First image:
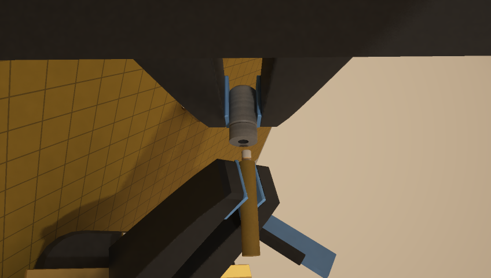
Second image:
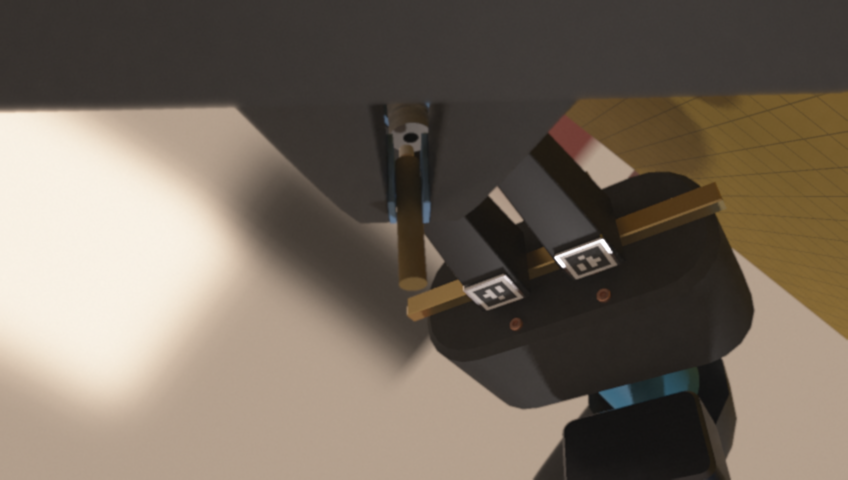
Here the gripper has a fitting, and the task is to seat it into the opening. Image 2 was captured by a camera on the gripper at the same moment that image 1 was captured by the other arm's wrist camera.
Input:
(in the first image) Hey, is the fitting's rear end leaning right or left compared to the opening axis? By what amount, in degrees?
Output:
right, 1.8°

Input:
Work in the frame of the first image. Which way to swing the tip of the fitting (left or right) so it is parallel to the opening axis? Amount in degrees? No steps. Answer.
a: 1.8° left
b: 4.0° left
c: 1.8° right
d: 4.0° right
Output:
c

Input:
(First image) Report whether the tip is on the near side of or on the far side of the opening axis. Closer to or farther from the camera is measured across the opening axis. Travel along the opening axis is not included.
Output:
far side

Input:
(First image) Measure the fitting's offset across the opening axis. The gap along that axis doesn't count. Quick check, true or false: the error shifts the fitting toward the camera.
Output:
False
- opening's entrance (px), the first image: (243, 141)
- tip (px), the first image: (246, 151)
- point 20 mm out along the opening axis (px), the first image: (243, 189)
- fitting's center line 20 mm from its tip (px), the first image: (248, 200)
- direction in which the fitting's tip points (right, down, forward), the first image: [-0.04, -0.92, 0.38]
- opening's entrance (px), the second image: (410, 137)
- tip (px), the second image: (406, 148)
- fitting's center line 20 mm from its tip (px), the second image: (409, 211)
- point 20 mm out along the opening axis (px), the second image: (416, 198)
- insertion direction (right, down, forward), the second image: [-0.08, -0.84, 0.53]
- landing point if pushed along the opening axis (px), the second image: (405, 137)
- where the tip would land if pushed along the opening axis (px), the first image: (246, 142)

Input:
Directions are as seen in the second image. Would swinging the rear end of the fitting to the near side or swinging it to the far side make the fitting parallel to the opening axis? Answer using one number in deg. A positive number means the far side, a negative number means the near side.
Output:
-0.5
